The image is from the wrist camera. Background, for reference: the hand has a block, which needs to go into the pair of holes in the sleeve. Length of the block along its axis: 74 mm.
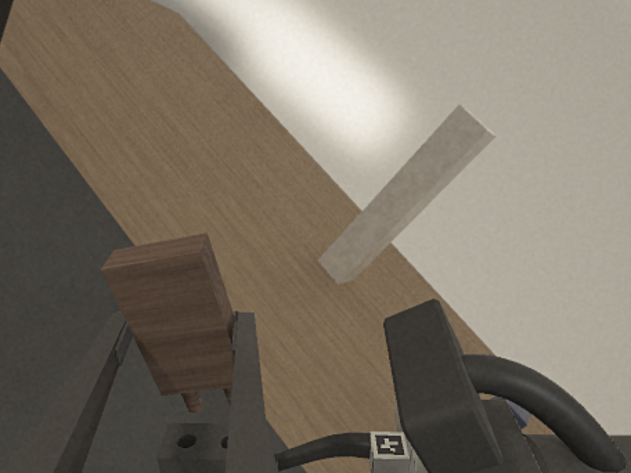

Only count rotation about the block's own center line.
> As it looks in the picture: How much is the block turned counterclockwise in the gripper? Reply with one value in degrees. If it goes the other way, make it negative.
-5.0
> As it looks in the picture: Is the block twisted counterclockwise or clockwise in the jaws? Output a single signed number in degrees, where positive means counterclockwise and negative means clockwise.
-5.0
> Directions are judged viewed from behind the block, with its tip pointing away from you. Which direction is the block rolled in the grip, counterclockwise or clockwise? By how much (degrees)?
5.0 degrees clockwise
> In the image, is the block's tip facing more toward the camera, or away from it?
away
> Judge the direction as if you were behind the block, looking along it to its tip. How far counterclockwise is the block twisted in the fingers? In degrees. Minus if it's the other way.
-5.0
